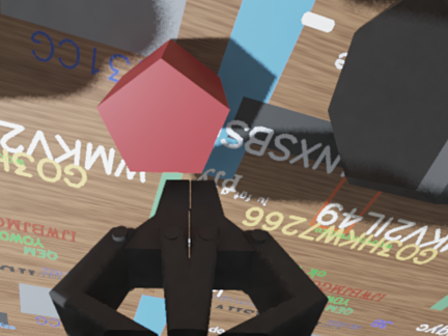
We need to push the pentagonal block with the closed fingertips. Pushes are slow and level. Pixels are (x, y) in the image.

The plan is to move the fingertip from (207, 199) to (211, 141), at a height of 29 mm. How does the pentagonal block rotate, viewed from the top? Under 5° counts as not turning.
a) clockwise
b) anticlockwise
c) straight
b
